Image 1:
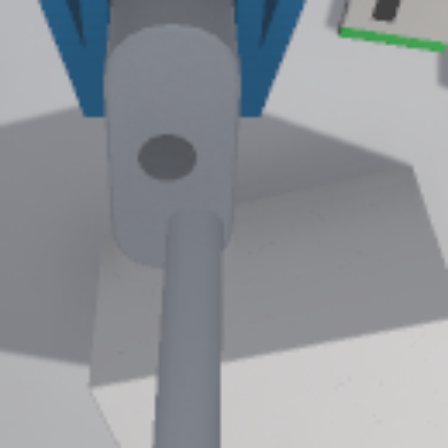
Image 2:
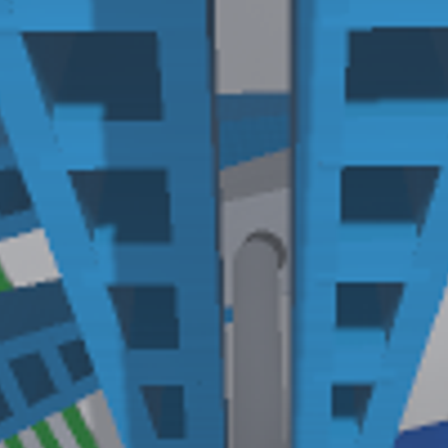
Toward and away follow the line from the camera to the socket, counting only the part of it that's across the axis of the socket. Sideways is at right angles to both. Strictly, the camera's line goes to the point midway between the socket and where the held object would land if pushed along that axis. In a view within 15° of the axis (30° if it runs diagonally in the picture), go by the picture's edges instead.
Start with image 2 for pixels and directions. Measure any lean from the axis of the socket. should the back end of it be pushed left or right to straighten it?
left
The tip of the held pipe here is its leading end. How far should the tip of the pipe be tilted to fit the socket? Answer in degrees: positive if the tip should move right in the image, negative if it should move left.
+10.5°
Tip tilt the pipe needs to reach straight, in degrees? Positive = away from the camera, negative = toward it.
-5.0°
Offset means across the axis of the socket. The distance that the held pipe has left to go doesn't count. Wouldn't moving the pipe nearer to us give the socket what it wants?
No
